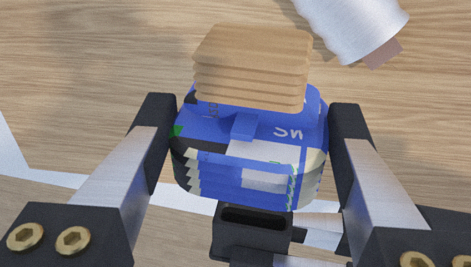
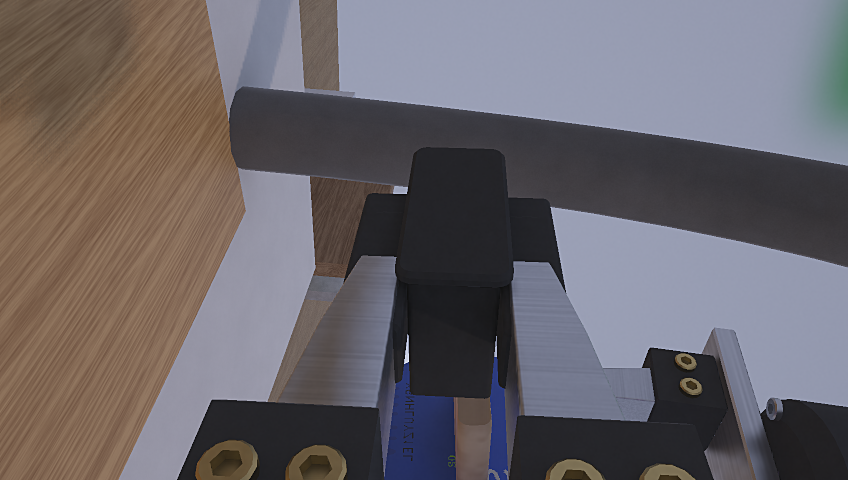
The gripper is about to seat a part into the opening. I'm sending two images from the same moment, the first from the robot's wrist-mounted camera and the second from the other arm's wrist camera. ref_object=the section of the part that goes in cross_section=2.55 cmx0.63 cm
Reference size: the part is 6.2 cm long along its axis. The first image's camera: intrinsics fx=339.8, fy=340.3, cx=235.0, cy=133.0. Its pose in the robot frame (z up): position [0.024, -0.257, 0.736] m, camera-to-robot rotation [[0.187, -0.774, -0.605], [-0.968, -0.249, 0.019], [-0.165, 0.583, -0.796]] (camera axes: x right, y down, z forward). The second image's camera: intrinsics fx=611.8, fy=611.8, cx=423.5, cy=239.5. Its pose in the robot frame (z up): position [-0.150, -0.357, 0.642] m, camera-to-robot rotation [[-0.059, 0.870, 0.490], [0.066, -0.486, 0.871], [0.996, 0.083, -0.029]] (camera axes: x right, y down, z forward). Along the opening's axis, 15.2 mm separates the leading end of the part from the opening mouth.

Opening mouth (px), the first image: [253, 216]
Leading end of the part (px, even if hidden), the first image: [247, 198]
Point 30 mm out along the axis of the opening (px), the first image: [260, 164]
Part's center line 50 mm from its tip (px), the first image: [253, 82]
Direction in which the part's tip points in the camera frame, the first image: [-0.01, 0.76, 0.65]
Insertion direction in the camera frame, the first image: [-0.05, 0.77, 0.64]
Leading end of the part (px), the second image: [471, 371]
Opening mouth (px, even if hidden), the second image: [452, 324]
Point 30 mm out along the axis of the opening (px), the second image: [449, 429]
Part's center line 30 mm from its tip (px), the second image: [468, 457]
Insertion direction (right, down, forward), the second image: [0.00, -0.80, -0.60]
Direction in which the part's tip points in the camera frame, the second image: [-0.02, -0.78, -0.63]
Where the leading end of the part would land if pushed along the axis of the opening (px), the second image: [475, 314]
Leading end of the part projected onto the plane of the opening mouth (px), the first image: [245, 223]
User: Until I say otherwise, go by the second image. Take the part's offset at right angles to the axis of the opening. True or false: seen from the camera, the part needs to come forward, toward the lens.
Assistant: True
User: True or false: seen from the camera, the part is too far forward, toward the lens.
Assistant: False
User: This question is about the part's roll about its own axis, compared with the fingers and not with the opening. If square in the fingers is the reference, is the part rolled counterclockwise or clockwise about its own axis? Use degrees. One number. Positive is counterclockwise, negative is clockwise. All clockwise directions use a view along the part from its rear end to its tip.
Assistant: -9
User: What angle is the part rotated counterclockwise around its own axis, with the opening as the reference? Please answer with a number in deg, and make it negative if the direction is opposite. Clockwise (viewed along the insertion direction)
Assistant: -3
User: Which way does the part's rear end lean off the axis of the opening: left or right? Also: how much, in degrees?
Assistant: Right, 1 degree
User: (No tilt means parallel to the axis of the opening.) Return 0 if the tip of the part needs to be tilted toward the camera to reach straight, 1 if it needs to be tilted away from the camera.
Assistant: 1
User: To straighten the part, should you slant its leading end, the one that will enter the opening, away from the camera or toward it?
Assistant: away
